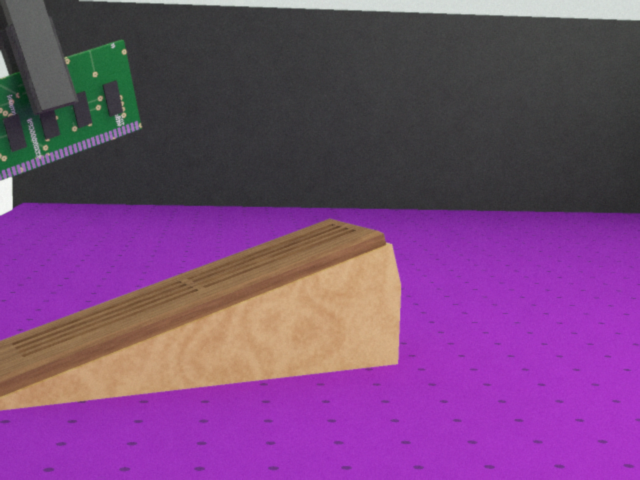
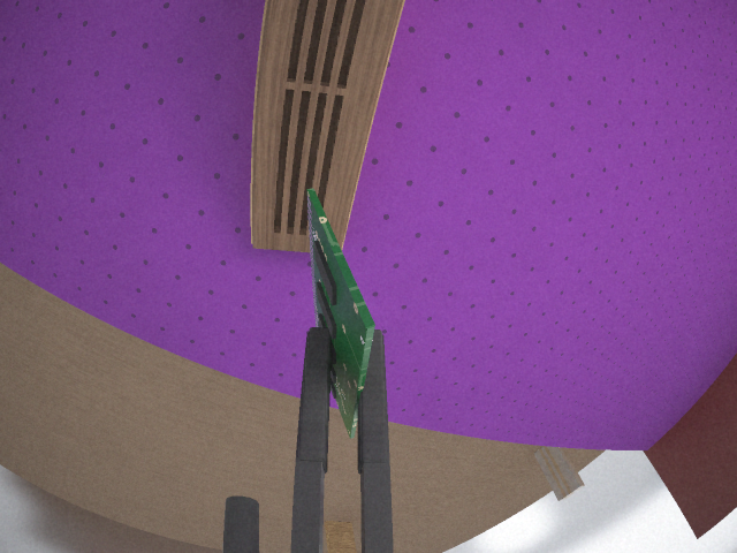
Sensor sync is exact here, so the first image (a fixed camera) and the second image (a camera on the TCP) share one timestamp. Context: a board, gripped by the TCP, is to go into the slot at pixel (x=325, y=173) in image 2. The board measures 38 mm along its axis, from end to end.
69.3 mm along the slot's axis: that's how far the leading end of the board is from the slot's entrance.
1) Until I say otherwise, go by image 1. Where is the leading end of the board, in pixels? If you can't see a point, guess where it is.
(59, 158)
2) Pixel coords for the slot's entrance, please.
(113, 321)
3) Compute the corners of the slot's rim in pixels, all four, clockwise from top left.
(21, 355), (195, 288), (198, 290), (23, 357)
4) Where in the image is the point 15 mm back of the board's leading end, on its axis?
(50, 123)
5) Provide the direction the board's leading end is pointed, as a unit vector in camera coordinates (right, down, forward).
[0.10, 0.87, 0.49]
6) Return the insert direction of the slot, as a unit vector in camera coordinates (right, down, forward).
[0.23, 0.94, 0.27]
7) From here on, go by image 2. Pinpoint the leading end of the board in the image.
(315, 290)
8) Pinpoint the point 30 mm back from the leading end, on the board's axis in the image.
(347, 377)
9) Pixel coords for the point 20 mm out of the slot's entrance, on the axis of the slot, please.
(325, 198)
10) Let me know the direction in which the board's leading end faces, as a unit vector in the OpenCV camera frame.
[-0.36, -0.73, 0.58]
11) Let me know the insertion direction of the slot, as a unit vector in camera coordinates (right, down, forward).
[-0.10, -0.73, 0.67]
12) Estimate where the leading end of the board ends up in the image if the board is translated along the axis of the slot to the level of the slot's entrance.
(317, 173)
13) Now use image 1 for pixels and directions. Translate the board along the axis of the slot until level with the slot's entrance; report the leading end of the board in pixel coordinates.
(109, 320)
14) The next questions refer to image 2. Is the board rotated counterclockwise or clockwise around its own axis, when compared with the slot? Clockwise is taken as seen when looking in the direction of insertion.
counterclockwise
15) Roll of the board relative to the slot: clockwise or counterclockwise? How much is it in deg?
counterclockwise, 8°
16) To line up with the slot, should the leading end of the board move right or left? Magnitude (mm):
right, 4 mm
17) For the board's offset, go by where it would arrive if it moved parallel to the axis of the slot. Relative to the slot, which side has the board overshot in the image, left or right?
Left
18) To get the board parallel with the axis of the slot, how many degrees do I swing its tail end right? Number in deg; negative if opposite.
-15
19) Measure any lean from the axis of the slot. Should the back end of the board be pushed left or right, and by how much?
Left, 15°
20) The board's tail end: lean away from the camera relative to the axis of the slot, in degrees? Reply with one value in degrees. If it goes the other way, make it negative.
2
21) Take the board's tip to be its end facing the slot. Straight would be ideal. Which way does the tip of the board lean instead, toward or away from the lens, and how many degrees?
Toward the lens, 2°
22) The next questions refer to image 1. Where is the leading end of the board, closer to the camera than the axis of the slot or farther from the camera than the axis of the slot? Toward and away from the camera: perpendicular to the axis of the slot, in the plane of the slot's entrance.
farther
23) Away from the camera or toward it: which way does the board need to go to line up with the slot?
toward
